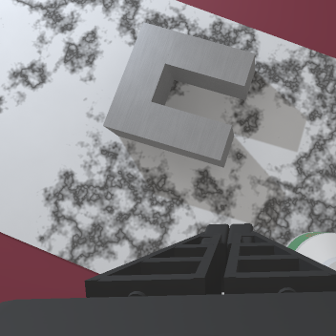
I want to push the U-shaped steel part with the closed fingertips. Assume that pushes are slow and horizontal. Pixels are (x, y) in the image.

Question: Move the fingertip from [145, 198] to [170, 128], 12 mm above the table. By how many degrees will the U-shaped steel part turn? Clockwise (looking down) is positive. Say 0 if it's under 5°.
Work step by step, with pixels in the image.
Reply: In the image, it goes mostly up.
The center of mass is at [178, 94].
The push's line passes through the center of mass.
Pushing up, through the center of mass, slides it with almost no turn.
Answer: 0
